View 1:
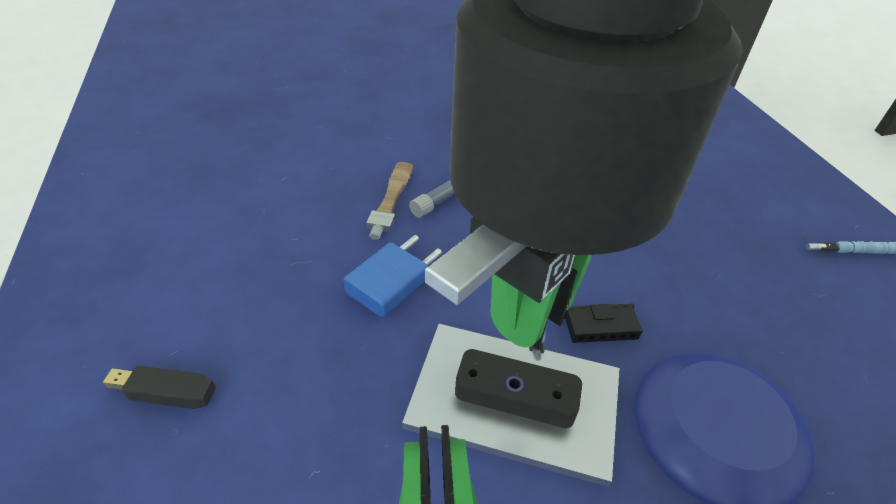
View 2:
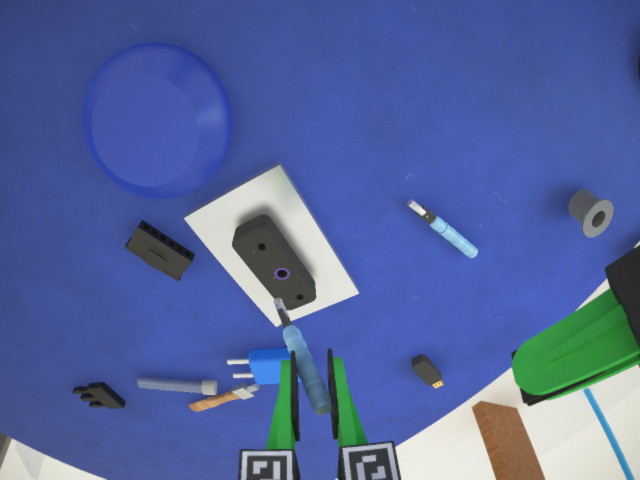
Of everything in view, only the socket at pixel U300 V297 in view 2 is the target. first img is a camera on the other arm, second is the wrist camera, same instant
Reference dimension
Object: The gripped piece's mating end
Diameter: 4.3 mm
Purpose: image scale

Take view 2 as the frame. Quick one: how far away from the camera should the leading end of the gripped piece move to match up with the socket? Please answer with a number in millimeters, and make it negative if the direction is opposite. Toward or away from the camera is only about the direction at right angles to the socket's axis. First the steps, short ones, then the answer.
View 2: tip at (277,300), socket at (300,297)
View 1: tip at (537,356), socket at (473,372)
Let g be the gap along the axis, d the offset away from view 2's camera, and s the offset to the right in view 2
s ≈ -11.9 mm
In view 2 it looks 1.4 mm out along the axis: 0.68 g + 0.73 d + 0.03 s = 1.4
In view 1 it looks 27.3 mm across the axis (right is positive): -0.79 d - 0.62 s = 27.3
Solving: g = 29.7 mm, d = -25.2 mm
Final answer: 25.2
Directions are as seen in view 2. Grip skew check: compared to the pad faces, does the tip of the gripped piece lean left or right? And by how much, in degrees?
17° left
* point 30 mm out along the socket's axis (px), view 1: (477,336)
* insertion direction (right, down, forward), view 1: [-0.04, 0.71, 0.71]
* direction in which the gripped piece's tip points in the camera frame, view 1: [0.17, 0.53, 0.83]
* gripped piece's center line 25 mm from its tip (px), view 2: (293,338)
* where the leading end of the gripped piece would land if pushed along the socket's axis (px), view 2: (279,263)
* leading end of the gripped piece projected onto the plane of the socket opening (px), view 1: (528,391)
